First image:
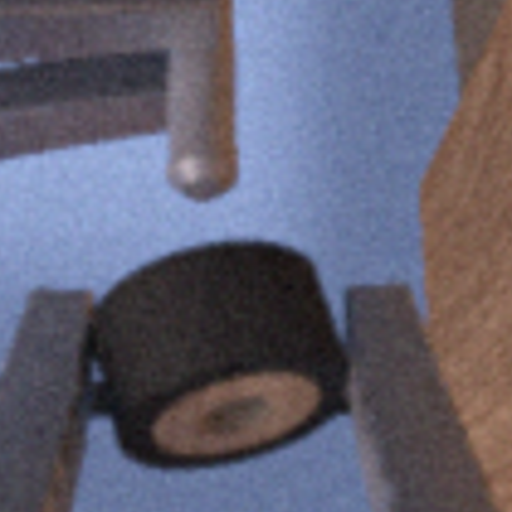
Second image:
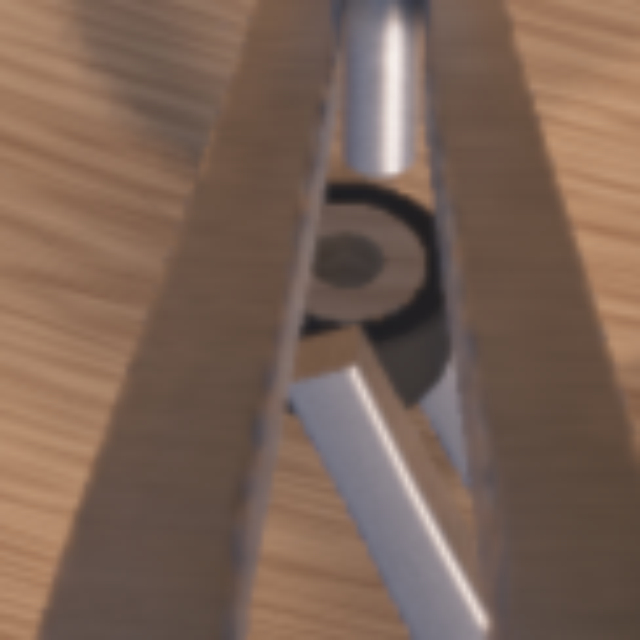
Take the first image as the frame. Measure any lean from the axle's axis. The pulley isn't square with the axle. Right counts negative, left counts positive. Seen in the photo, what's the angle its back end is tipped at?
-14°

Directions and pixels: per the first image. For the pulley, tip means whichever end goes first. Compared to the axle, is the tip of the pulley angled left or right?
Left.

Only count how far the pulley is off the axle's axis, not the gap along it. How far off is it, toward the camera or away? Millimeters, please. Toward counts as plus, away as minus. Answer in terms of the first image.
-3.9 mm

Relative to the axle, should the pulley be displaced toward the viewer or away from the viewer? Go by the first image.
Toward the viewer

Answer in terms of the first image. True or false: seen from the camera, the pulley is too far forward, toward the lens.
False

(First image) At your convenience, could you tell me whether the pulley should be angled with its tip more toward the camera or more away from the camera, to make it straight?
Away

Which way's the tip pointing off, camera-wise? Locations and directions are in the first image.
Toward the camera.
